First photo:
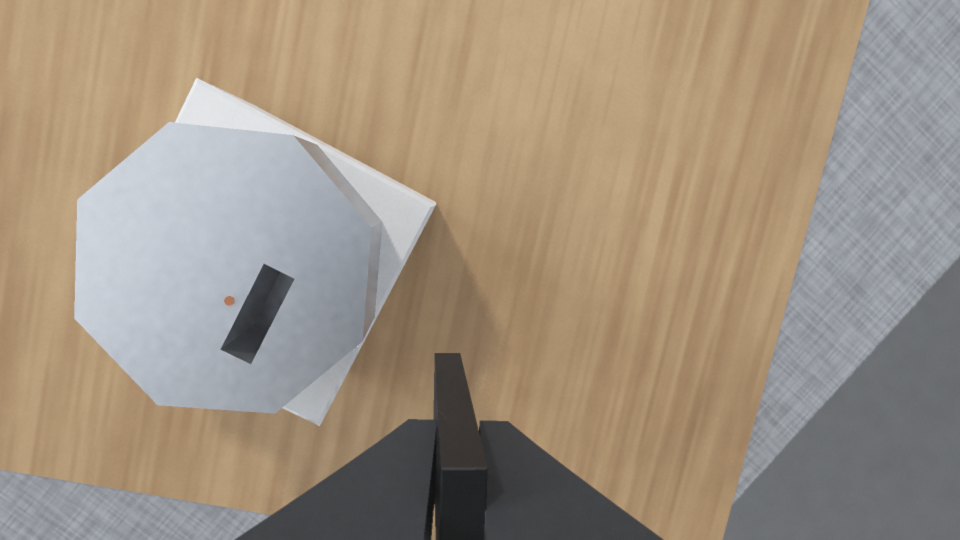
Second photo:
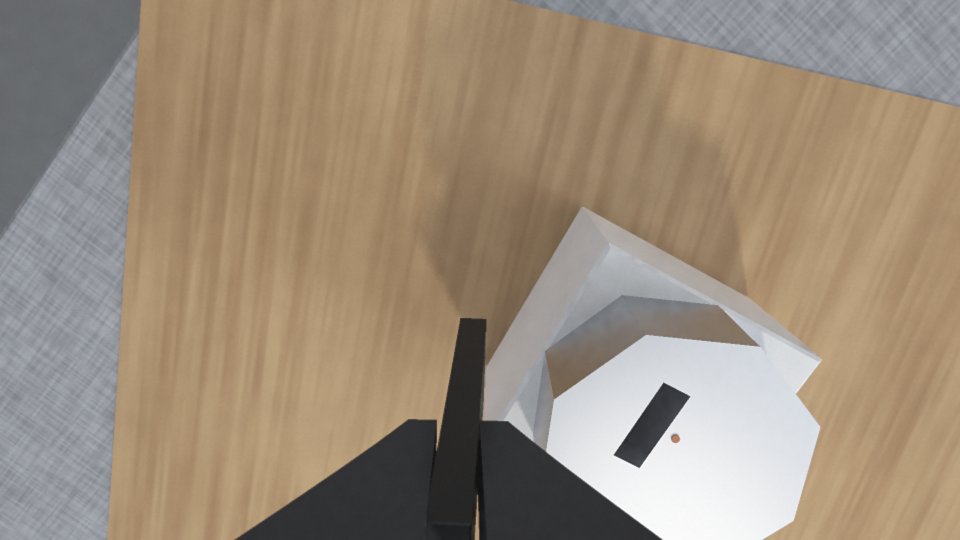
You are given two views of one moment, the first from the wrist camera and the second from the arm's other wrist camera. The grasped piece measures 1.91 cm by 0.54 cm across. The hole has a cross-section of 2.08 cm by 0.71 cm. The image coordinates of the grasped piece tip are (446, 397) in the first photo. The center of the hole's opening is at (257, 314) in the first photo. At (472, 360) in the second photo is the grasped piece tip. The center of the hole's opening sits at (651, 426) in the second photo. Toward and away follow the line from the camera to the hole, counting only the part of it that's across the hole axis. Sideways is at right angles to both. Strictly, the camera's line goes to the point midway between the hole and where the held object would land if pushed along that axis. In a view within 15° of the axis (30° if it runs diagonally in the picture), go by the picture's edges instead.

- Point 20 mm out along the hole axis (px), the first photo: (225, 335)
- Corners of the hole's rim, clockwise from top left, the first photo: (263, 263), (294, 278), (251, 364), (220, 349)
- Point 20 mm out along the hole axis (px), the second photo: (676, 480)
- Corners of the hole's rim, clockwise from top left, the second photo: (663, 382), (690, 396), (639, 468), (613, 455)
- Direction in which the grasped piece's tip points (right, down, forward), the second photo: [0.04, -0.31, 0.95]
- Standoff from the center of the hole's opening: 4 mm
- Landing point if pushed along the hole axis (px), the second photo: (473, 351)
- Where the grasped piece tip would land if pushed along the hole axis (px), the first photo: (446, 390)

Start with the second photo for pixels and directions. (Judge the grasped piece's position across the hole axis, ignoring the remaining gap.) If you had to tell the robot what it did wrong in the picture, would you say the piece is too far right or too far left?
I'd say it's too far left.

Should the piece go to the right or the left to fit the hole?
It should go to the right.

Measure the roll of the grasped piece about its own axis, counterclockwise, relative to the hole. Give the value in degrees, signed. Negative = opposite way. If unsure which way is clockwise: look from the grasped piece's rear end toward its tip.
27

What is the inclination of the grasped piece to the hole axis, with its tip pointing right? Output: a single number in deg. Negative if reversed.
1

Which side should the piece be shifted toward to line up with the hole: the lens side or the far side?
the far side

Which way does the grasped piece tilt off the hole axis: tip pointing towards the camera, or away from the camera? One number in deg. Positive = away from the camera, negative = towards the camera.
-2

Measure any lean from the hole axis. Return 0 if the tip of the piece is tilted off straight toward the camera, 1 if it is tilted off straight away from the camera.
0
